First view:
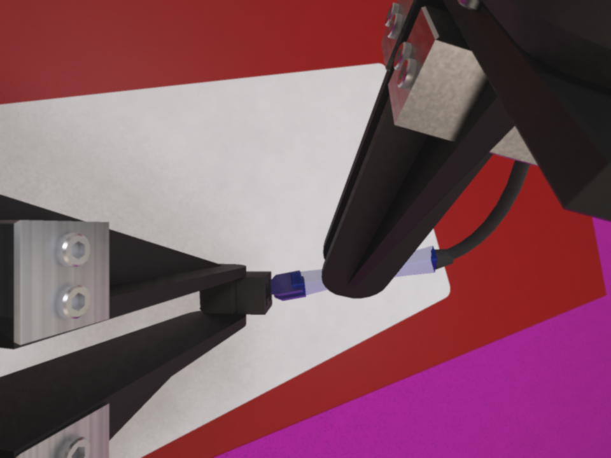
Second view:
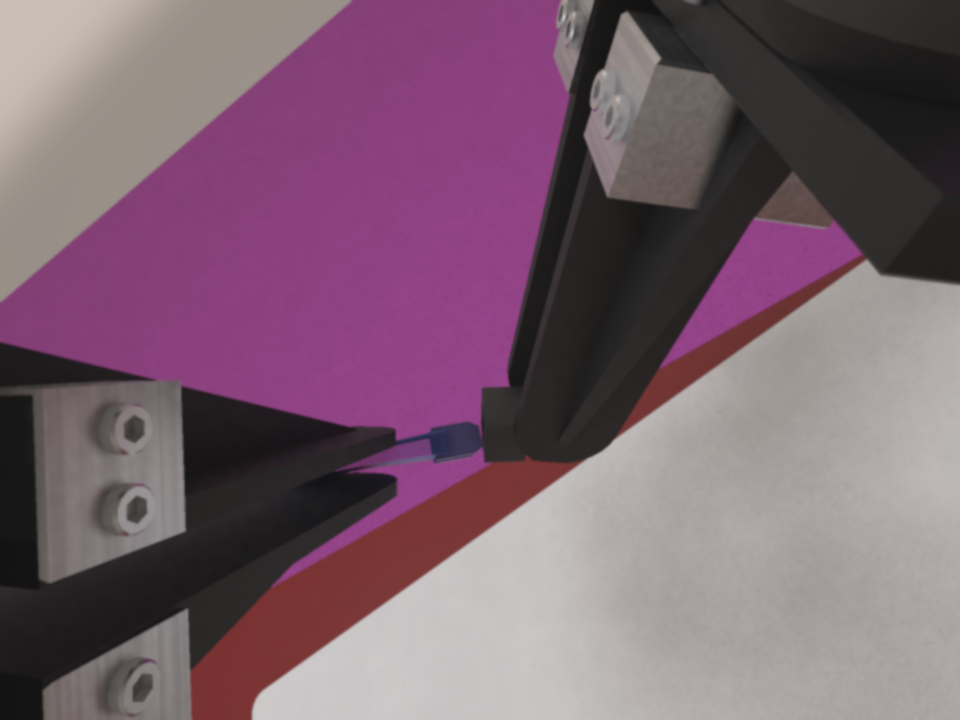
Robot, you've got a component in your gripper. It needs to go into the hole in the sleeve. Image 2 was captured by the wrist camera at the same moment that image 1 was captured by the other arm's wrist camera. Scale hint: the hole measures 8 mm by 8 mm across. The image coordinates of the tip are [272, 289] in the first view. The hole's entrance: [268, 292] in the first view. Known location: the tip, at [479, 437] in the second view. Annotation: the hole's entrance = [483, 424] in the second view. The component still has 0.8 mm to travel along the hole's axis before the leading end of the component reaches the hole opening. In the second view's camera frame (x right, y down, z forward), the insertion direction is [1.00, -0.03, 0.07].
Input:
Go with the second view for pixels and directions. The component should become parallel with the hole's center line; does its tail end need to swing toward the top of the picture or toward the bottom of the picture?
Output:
up
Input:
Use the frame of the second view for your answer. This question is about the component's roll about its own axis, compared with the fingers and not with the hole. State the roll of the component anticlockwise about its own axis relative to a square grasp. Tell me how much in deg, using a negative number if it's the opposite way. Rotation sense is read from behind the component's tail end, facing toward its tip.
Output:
16
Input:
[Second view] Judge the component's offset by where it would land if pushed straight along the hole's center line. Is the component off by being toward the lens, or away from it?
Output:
Away from the lens, 3.2 mm.
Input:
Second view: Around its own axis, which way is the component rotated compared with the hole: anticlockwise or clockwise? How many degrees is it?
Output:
clockwise, 34 deg
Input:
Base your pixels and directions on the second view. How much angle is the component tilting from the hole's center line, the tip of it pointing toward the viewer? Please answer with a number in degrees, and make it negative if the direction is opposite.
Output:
-7
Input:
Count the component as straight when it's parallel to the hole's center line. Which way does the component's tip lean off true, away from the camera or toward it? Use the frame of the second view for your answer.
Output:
Away
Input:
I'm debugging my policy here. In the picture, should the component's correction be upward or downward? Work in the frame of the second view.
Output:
Upward
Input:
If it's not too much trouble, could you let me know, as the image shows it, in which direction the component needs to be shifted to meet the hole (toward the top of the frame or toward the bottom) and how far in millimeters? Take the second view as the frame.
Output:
Toward the top of the frame, 3.0 mm
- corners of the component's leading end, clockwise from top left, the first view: [270, 280], [274, 285], [275, 297], [271, 293]
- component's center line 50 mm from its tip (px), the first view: [407, 264]
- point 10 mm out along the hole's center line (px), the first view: [295, 292]
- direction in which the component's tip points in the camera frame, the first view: [-0.97, 0.20, 0.13]
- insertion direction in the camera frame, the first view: [-0.99, 0.01, 0.12]
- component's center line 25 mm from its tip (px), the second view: [375, 456]
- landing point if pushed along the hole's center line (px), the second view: [482, 437]
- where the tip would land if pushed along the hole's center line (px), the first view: [270, 289]
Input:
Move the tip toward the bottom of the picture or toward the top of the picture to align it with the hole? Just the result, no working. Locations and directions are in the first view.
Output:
down
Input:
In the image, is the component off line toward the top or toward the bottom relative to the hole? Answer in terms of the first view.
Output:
Toward the top
